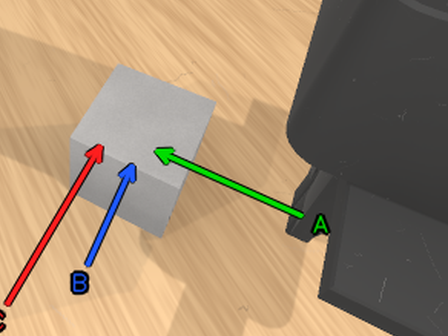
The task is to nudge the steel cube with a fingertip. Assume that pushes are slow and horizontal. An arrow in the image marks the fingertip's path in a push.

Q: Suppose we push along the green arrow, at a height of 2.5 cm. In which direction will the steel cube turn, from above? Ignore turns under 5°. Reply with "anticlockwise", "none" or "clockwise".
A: none
